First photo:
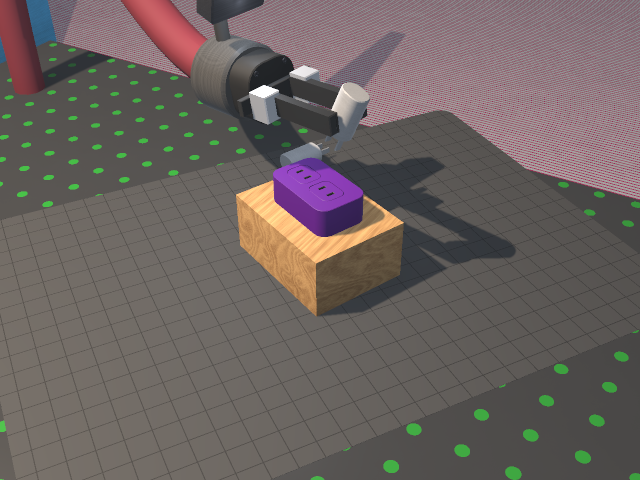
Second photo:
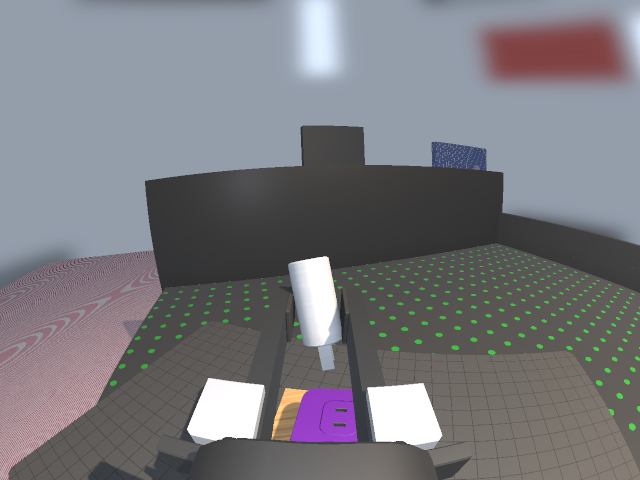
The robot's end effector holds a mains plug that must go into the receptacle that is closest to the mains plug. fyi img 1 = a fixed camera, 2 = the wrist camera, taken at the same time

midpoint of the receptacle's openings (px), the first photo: (326, 190)
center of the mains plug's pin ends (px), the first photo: (332, 145)
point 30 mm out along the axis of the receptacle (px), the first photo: (326, 162)
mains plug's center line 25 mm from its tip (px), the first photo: (342, 123)
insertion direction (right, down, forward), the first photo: [0.01, 0.80, 0.61]
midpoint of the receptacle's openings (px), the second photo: (340, 417)
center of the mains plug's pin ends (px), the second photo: (328, 365)
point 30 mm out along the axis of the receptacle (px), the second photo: (340, 385)
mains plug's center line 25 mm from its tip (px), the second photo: (320, 322)
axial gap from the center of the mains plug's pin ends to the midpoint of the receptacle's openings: 45 mm
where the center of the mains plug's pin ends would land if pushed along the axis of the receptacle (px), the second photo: (330, 416)
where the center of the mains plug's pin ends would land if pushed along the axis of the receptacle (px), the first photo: (331, 188)
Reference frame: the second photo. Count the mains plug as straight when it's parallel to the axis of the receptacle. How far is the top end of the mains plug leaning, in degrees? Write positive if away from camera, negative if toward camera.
+19°
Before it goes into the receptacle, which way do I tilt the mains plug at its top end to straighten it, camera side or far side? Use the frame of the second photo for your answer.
Camera side
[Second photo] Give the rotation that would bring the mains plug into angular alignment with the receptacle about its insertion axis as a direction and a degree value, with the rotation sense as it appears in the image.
clockwise 8 deg
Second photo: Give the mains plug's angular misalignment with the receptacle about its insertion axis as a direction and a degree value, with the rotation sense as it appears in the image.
anticlockwise 8 deg
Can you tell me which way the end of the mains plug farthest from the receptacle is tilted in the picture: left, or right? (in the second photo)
Left
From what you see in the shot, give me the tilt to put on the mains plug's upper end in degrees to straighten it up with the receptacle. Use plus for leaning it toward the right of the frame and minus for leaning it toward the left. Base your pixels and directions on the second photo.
9°
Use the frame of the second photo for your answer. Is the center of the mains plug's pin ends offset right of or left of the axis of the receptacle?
left
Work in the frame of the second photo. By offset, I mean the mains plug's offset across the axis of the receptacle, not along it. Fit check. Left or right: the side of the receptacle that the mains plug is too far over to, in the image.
Left
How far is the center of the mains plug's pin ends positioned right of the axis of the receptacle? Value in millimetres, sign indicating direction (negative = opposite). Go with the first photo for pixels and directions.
5
